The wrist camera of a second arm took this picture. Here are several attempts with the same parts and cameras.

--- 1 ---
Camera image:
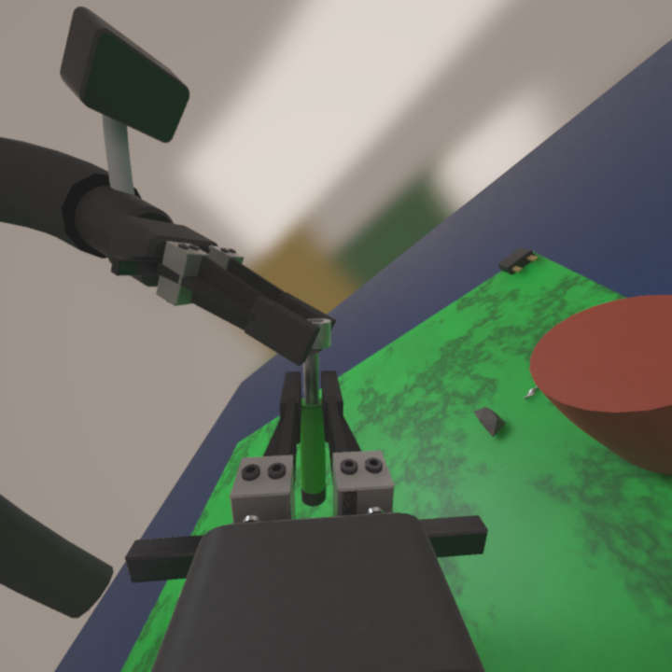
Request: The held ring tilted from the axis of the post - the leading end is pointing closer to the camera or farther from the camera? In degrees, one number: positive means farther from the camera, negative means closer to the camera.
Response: 0
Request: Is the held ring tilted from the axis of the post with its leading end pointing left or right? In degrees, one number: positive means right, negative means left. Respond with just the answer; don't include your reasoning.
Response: 0
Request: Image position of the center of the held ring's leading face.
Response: (316, 345)

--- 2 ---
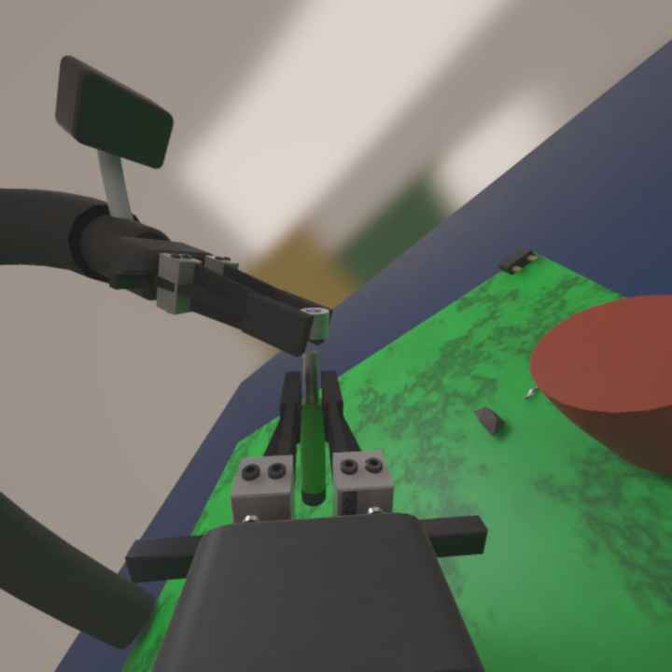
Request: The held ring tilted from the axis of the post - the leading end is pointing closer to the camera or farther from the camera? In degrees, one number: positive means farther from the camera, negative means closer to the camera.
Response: 4
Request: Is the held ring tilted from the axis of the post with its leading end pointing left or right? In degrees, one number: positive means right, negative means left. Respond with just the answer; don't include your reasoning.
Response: -1
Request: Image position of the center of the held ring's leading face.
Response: (314, 335)

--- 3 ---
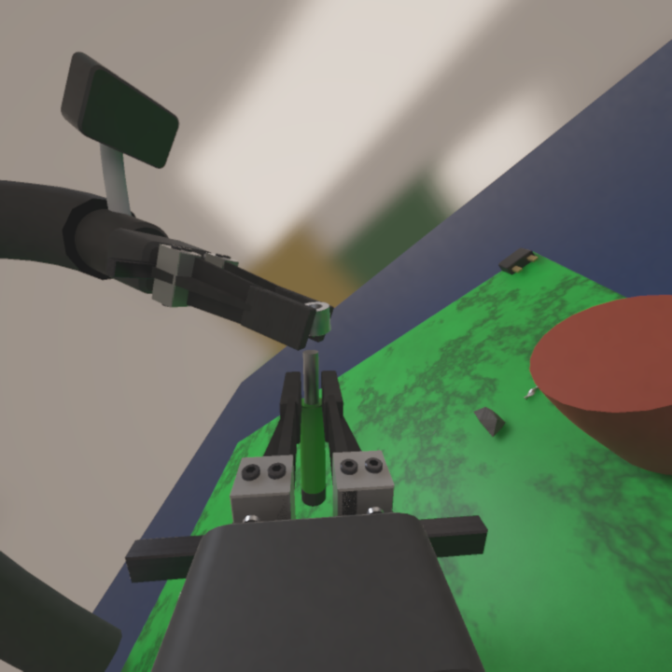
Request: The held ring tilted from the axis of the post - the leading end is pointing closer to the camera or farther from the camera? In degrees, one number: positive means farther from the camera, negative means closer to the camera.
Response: 10
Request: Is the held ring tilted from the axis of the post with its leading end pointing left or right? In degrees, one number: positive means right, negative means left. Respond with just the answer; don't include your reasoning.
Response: 5
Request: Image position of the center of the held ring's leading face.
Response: (316, 330)

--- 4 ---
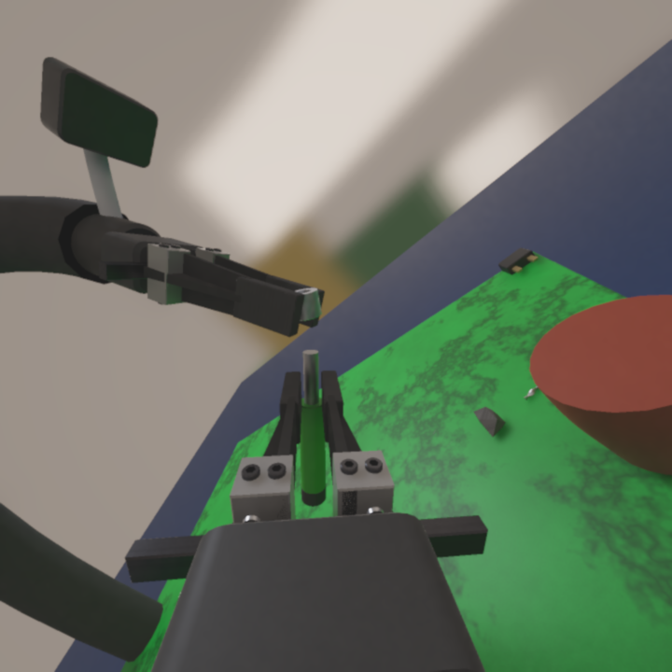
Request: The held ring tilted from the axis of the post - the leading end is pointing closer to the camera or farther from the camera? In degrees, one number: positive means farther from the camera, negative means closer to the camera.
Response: 6
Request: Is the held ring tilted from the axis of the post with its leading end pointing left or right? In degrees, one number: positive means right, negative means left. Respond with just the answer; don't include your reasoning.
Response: 10
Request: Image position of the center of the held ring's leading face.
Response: (307, 316)

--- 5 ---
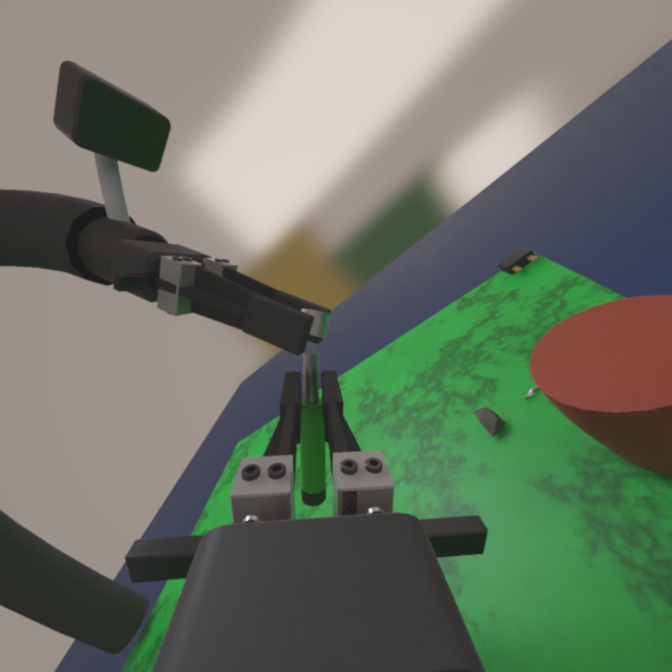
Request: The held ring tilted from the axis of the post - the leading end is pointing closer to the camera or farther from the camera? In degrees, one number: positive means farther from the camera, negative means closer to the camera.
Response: -11
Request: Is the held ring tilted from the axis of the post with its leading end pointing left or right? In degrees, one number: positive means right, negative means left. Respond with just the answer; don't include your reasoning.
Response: -11
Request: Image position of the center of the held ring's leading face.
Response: (311, 335)
